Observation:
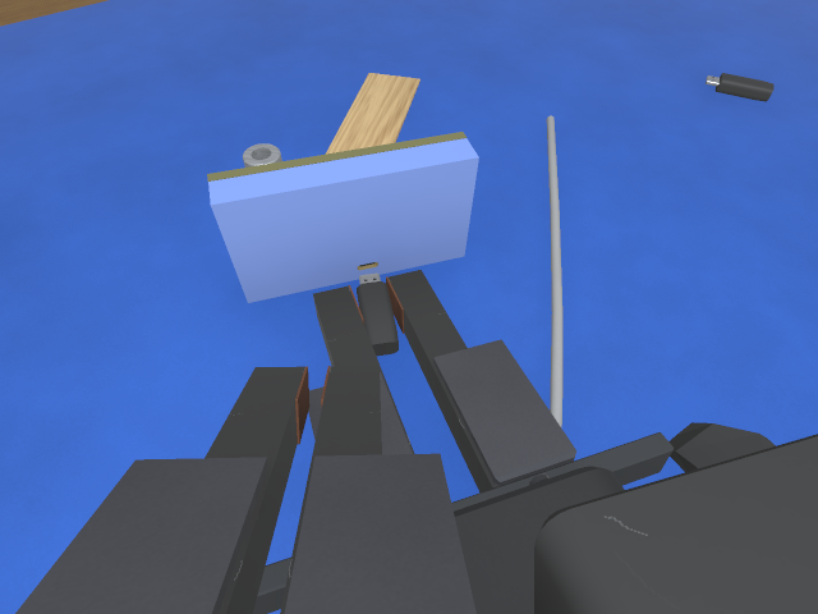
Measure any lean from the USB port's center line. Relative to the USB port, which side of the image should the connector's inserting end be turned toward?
Left
